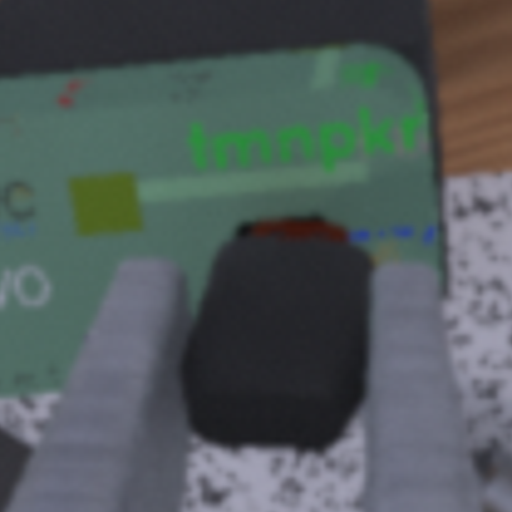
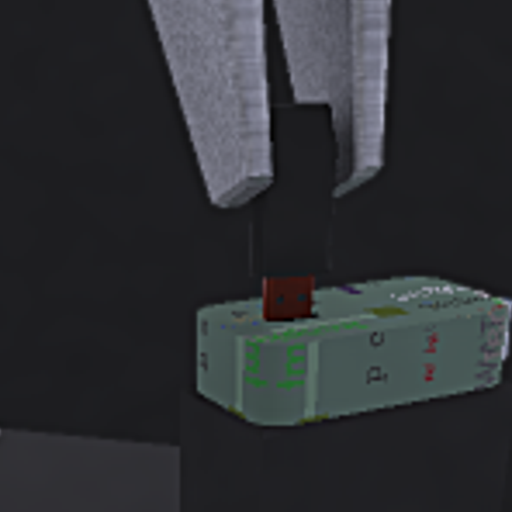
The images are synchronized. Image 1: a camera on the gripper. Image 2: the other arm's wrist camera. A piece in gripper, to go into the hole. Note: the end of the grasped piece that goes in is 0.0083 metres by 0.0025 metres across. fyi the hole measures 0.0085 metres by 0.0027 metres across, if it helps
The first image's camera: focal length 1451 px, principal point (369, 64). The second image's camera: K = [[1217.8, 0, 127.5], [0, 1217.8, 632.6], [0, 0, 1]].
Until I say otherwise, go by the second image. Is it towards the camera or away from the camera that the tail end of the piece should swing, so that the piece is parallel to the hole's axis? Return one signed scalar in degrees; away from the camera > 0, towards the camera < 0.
0
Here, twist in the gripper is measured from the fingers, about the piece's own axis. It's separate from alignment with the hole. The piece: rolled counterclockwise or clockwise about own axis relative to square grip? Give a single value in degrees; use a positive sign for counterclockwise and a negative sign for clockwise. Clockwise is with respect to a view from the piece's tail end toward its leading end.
-3
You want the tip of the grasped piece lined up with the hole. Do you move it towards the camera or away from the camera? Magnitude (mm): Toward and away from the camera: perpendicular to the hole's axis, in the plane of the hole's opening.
1 mm away
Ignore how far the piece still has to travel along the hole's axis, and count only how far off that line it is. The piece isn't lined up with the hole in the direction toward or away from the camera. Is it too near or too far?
Too near
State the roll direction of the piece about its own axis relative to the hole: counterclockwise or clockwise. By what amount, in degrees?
9° clockwise
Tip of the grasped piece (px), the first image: (301, 233)
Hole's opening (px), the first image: (282, 232)
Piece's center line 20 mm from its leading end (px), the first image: (281, 340)
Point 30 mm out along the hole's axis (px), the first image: (244, 408)
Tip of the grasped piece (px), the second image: (287, 318)
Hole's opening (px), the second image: (296, 317)
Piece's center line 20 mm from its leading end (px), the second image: (293, 186)
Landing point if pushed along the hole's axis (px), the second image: (287, 318)
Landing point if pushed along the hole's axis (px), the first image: (302, 232)
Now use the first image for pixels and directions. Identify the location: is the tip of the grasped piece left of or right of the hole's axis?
Right
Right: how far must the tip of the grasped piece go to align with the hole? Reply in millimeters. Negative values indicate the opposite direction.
-2
